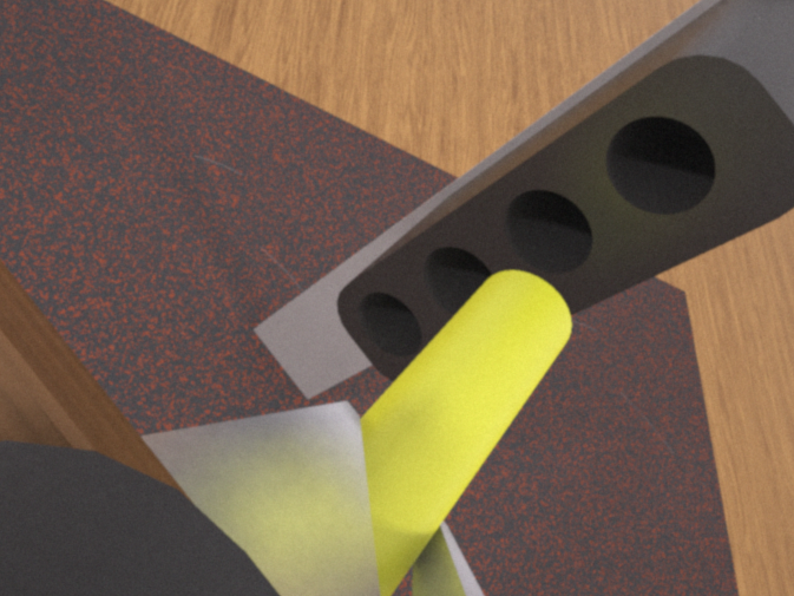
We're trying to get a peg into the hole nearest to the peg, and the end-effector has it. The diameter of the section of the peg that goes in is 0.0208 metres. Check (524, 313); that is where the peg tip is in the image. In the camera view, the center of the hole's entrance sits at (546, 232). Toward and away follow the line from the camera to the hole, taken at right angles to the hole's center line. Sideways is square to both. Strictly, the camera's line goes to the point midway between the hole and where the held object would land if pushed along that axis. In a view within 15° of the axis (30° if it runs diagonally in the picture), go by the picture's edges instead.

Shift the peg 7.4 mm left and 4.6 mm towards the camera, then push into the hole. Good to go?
Yes. It's already straight, so go ahead.

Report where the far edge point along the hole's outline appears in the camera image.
(523, 260)

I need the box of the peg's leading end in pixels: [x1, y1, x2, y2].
[479, 270, 571, 354]

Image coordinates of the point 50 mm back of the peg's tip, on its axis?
(401, 467)

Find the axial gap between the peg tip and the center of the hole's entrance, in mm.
21.6 mm

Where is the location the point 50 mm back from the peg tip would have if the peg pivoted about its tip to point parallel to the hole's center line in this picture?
(401, 467)

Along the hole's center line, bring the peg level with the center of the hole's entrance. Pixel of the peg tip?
(562, 265)
